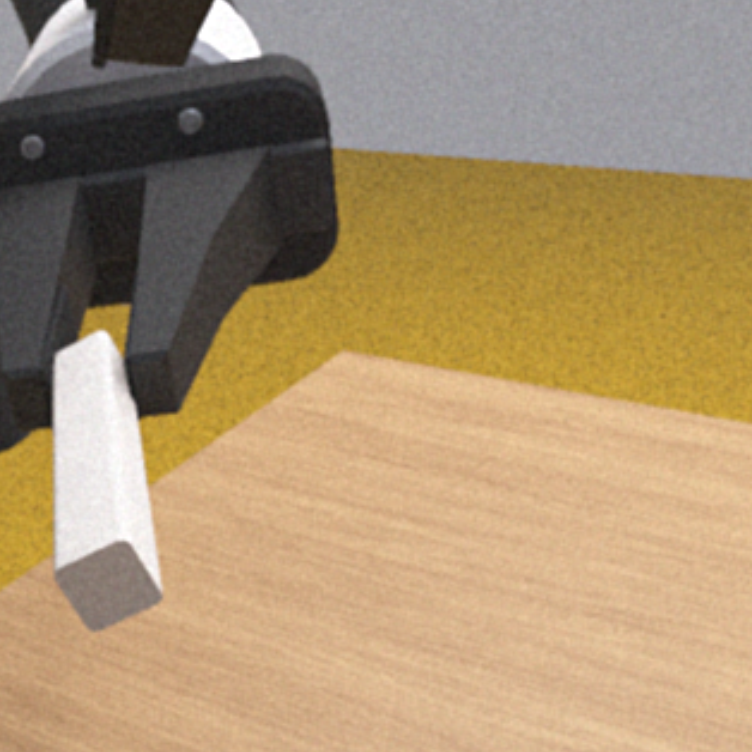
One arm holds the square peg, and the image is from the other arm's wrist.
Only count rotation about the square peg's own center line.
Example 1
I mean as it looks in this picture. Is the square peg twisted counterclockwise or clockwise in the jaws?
Counterclockwise

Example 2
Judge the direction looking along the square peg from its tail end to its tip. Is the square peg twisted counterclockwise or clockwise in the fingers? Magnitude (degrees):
Clockwise, 19°
